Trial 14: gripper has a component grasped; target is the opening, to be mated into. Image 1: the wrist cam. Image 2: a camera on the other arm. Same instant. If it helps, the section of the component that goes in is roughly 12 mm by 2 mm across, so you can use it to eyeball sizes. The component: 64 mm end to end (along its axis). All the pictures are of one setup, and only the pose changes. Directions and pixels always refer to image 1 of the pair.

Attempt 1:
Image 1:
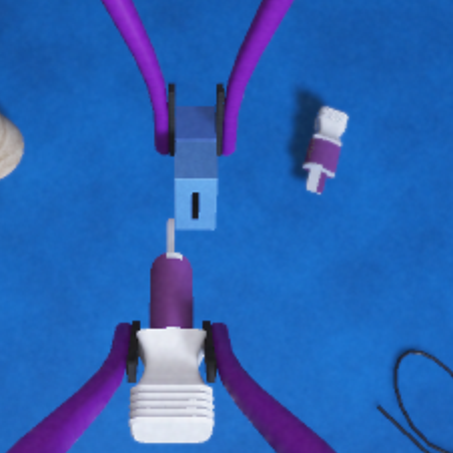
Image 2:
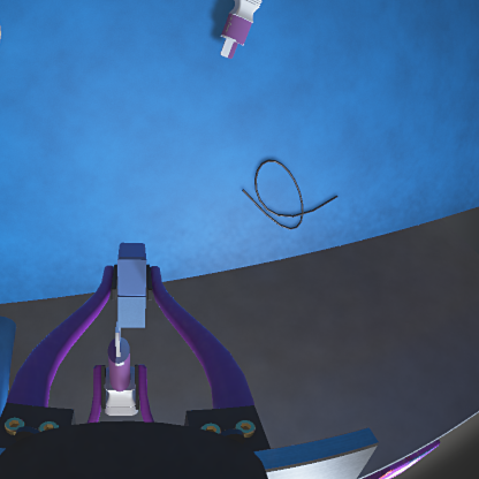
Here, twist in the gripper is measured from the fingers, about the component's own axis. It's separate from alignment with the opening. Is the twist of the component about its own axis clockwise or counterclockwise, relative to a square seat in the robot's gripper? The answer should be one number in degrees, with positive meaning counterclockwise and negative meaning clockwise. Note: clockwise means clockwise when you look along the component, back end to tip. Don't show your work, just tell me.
0
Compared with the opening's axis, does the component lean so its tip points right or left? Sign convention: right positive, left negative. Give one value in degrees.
-2
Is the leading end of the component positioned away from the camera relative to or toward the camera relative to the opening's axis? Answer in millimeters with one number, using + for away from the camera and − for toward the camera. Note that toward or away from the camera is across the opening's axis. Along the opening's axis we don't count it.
+1.9
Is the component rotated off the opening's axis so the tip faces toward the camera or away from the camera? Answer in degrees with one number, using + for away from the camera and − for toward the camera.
-6
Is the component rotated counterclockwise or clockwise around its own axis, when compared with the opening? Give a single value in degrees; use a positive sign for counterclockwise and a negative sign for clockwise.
0
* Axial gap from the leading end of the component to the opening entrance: 7.6 mm

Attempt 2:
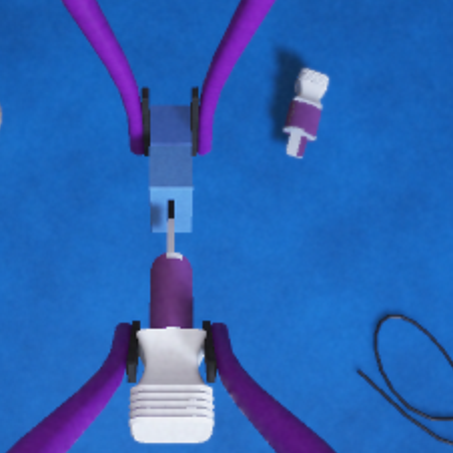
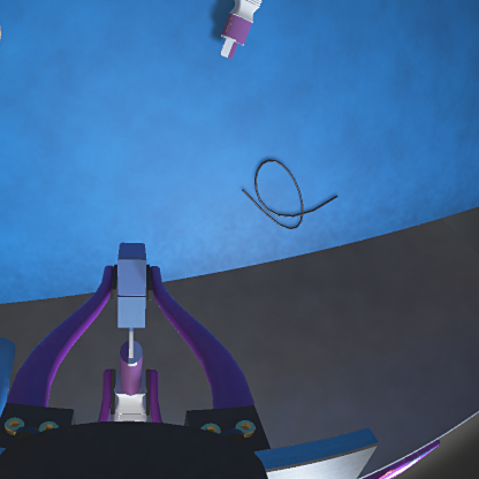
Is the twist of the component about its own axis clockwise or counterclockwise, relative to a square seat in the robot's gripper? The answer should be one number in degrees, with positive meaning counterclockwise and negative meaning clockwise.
0
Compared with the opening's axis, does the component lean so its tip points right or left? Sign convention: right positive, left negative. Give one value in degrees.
0
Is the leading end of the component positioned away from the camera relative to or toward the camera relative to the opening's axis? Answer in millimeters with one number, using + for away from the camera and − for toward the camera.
0.0
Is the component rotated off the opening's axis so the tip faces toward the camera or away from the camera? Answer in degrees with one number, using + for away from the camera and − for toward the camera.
0
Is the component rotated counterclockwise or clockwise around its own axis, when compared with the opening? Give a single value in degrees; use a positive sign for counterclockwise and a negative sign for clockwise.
0
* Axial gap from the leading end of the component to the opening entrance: 6.1 mm

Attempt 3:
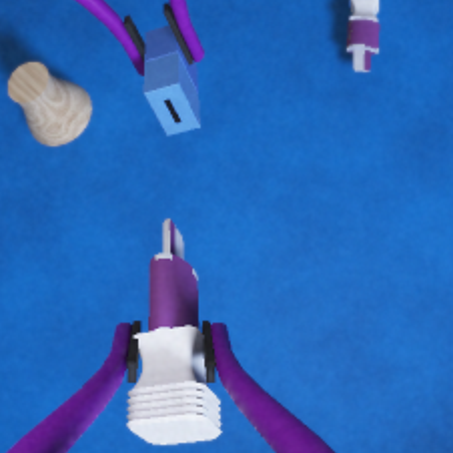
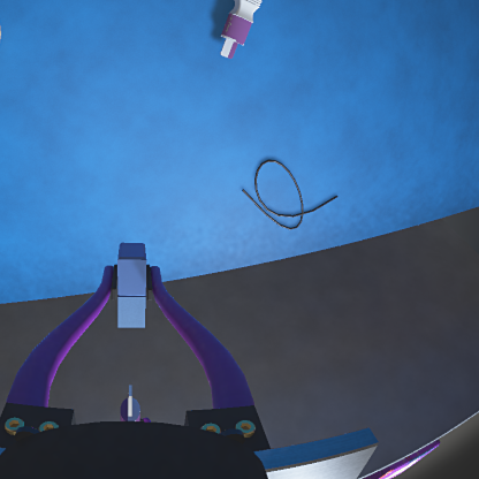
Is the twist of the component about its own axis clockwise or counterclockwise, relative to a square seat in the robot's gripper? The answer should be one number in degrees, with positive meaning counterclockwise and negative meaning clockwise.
+20
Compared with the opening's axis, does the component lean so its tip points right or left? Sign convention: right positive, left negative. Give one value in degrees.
0
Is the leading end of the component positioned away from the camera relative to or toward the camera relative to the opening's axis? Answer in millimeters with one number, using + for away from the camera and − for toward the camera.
-0.1
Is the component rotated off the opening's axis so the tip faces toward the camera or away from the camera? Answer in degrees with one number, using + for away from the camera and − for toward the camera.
0
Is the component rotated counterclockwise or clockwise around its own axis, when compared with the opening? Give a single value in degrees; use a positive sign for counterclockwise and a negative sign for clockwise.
0
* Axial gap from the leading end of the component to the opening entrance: 51.0 mm

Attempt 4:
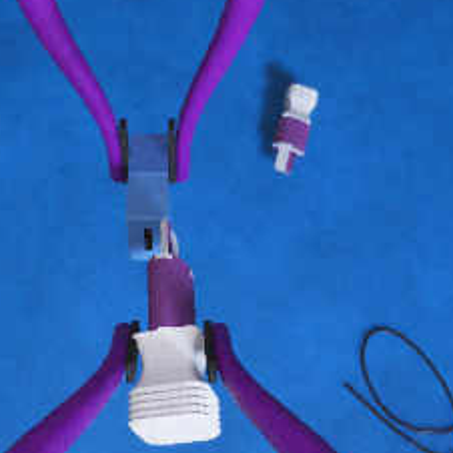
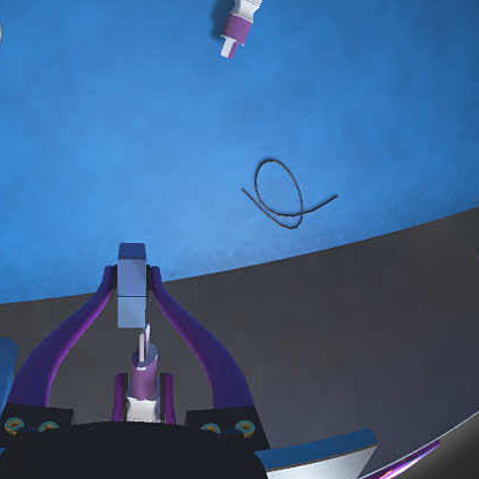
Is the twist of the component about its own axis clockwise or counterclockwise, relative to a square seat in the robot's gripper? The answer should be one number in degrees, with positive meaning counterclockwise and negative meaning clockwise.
+15
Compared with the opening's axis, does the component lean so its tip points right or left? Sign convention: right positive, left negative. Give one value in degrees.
-2
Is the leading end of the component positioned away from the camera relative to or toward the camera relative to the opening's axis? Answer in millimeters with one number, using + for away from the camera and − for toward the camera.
-9.1
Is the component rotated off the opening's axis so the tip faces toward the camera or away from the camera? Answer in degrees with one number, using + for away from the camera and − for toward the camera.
0
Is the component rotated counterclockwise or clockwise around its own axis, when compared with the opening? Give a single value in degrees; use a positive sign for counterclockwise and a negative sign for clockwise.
+15
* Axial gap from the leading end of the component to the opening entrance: 1.9 mm
